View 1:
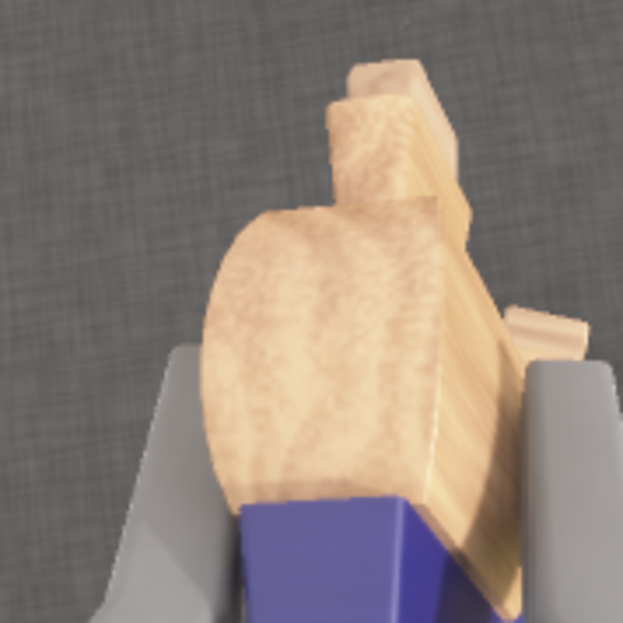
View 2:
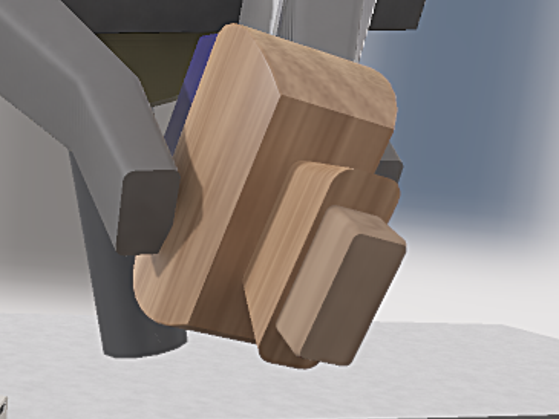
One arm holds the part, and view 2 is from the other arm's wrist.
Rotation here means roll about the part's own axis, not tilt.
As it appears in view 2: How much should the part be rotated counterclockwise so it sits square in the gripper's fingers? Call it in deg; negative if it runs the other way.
17
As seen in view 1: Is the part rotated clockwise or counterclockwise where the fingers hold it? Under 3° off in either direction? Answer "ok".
counterclockwise
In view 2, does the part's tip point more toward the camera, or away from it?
toward
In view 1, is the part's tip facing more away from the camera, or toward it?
away
